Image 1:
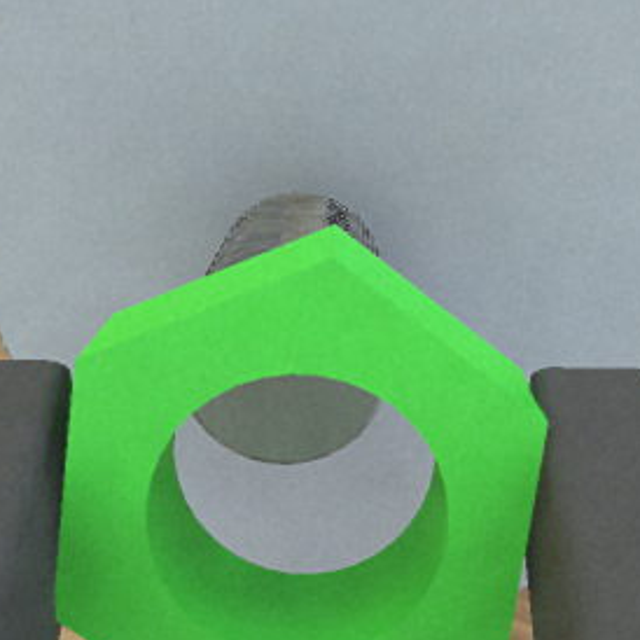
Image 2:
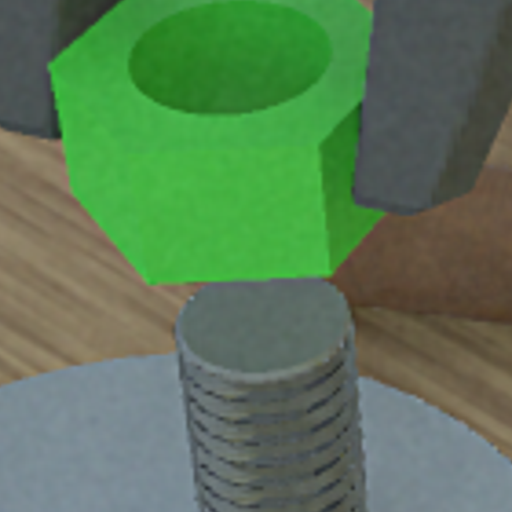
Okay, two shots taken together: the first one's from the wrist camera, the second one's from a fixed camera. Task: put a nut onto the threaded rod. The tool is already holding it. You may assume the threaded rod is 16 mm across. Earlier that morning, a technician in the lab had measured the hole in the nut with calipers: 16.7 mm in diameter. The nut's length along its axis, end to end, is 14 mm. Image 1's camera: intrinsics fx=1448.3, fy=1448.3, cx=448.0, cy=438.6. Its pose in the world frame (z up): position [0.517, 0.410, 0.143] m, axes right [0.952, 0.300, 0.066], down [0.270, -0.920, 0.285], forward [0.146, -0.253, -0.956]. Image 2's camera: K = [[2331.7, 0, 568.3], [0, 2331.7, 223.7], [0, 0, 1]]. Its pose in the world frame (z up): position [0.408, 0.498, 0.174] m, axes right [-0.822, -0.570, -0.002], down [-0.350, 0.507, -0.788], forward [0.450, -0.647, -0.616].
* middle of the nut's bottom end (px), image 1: [305, 452]
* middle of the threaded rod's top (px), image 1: [283, 364]
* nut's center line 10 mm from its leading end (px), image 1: [300, 500]
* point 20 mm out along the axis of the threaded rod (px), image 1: [268, 444]
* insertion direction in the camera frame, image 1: [-0.07, -0.28, 0.96]
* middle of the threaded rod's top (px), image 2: [263, 317]
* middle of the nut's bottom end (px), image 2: [245, 186]
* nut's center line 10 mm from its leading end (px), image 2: [234, 91]
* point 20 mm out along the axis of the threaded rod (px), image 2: [243, 133]
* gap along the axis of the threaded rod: 0.0119 m
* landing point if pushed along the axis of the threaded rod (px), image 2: [257, 293]
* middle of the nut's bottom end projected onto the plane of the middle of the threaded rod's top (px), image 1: [310, 403]

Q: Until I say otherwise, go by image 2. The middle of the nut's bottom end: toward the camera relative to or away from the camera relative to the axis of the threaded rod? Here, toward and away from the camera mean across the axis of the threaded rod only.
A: away

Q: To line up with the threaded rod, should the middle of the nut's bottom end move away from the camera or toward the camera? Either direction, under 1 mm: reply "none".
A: toward

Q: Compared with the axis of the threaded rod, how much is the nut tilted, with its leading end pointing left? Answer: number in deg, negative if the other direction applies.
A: 0

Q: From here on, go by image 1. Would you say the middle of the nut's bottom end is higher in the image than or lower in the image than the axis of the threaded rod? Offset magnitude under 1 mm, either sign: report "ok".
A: lower

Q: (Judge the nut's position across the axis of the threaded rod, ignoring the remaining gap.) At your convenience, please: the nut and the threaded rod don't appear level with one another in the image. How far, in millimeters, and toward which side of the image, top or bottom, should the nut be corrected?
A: Toward the top, 3.0 mm
